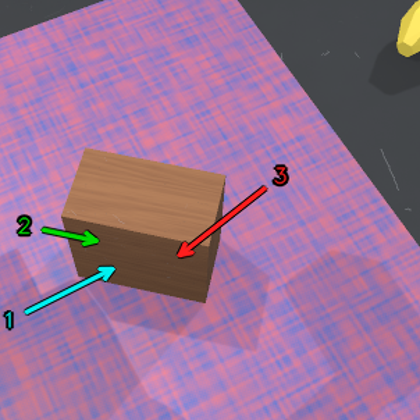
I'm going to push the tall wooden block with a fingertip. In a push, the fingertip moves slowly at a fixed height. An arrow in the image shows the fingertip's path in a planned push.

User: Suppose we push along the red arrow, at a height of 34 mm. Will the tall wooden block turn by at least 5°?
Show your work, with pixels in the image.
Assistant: The push goes from (264, 188) to (179, 255).
In the image, it goes mostly left.
The center of mass is at (147, 228).
The push's line passes below the center of mass.
Pushing left, below the center of mass, turns it clockwise.
Answer: Yes.
